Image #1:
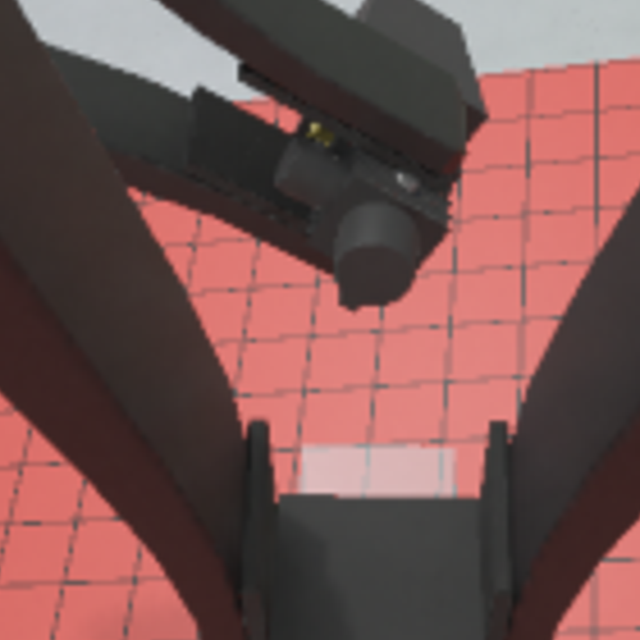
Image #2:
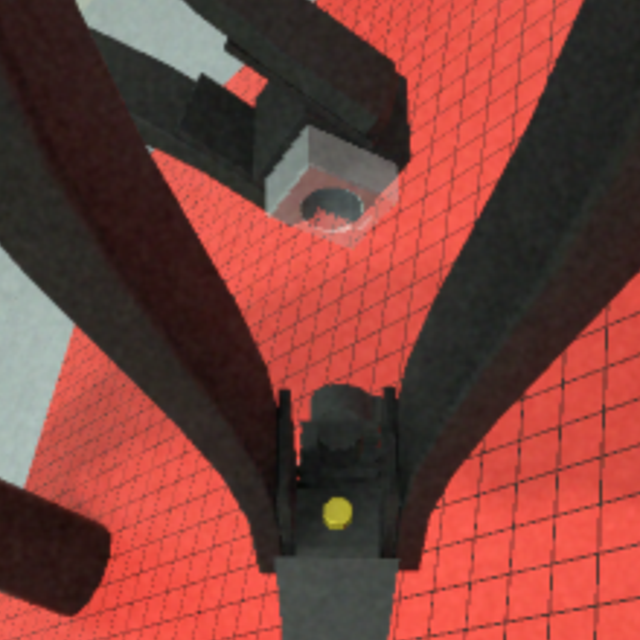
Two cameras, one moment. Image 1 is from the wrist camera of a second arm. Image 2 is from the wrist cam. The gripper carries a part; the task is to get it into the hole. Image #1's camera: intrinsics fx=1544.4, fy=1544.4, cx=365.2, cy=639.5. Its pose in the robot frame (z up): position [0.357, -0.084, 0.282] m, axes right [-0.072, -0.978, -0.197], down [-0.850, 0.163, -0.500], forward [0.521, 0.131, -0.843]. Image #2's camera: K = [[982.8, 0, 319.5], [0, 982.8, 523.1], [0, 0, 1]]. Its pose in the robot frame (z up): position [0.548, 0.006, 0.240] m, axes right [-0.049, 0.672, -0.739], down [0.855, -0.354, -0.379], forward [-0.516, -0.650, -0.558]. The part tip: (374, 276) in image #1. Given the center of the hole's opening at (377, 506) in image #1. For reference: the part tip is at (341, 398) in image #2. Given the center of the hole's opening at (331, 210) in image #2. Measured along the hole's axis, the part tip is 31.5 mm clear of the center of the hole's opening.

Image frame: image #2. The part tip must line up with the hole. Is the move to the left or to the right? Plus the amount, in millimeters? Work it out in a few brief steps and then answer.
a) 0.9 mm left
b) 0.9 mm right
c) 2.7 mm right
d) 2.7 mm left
Tip at (341, 398), hole at (331, 210)
Gap along the axis ≈ 31.5 mm
Pushed straight in, it lands at (338, 209)
Its miss has a component of 6.4 px to the right
Scale that way ≈ 6.9 px/mm
Offset = 6.4 / 6.9 = 0.9 mm
Answer: a
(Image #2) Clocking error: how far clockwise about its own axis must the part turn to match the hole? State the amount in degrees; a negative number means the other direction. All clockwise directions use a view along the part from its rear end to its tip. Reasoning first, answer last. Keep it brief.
Across its tip, its midline runs from (307, 397) to (375, 398)
Matched to the hole, that would run from (311, 389) to (369, 407)
So it's rolled about 32° anticlockwise
Answer: 32
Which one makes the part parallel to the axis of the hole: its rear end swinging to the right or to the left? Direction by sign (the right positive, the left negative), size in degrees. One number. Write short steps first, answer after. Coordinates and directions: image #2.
Tip at (341, 398)
30 mm back along its center line: (336, 618)
If it were straight, that would be at (344, 615)
The difference has a component of 8.5 px to the left
At about 8.31 px/mm, that's 8.5 / 8.31 = 1.0 mm
Its rear end leans asin(1.0 / 30) = 2° that way, so its tip points to the right
Answer: 2
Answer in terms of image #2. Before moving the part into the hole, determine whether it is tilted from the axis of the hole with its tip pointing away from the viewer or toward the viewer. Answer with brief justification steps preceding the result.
If it were straight, the part would be seen about 59° from end-on
It's seen about 62° from end-on
Its rear end leans 62 - 59 = 3° away from the viewer, so its tip points toward the viewer
Answer: Toward
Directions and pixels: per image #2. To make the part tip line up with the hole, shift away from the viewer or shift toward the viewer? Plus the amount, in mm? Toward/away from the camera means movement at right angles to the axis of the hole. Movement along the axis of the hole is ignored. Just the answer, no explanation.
0.1 mm away
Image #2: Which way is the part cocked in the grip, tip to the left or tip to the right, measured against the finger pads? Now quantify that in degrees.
2 degrees right
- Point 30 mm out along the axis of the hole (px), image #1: (380, 280)
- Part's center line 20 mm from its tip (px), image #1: (386, 155)
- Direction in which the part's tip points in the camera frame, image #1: [-0.07, 0.79, -0.61]
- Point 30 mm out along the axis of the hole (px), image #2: (334, 388)
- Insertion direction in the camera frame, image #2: [-0.01, -0.92, 0.40]
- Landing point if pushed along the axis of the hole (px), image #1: (370, 511)
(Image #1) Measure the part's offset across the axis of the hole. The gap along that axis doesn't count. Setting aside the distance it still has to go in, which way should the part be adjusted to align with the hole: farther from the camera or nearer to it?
Nearer
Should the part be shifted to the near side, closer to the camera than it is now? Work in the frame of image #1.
Yes
